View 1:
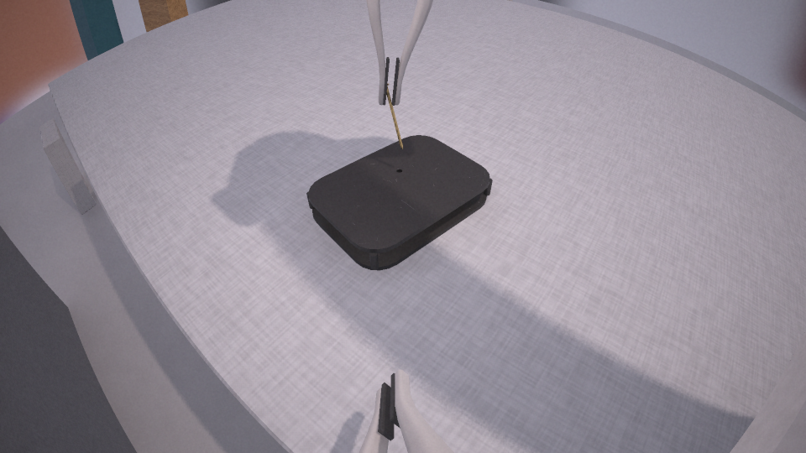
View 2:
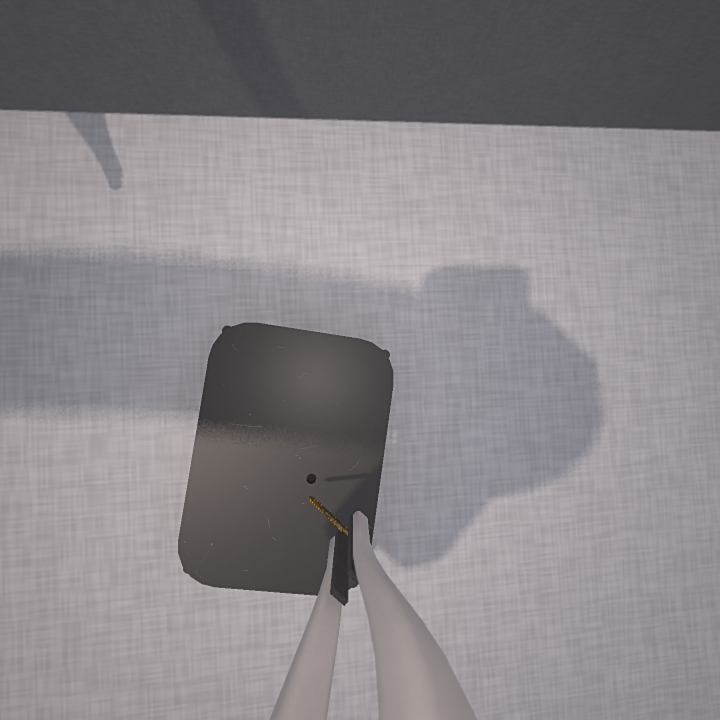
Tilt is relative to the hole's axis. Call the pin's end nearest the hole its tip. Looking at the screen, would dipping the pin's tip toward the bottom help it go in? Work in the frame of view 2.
Yes

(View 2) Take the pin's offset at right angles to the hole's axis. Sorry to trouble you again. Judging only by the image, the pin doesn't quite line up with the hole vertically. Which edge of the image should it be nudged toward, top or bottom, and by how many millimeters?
Top, 2.8 mm

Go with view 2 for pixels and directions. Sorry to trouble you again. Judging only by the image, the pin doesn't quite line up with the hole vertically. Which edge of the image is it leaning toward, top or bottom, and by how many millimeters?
Bottom, 2.8 mm

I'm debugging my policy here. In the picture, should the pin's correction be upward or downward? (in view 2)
Upward

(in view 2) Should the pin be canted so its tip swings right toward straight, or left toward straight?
Right
